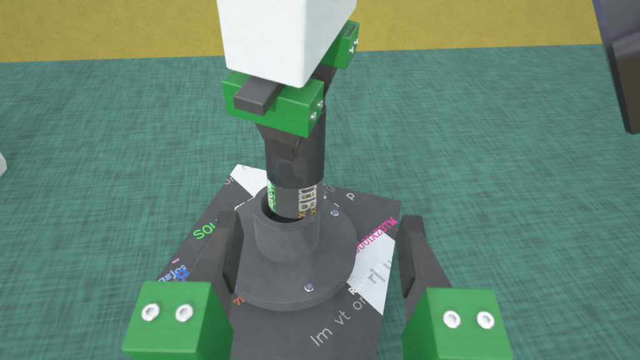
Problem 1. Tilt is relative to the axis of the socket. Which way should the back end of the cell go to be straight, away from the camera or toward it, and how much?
Toward the camera, 9 degrees.

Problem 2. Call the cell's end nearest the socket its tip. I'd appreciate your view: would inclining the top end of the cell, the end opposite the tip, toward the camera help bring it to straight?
Yes

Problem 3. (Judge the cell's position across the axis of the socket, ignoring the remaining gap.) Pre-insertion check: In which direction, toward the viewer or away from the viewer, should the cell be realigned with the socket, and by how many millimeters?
Away from the viewer, 19.9 mm

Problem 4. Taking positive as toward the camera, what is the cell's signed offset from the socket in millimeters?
+19.9 mm

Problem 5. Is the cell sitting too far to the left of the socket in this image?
No
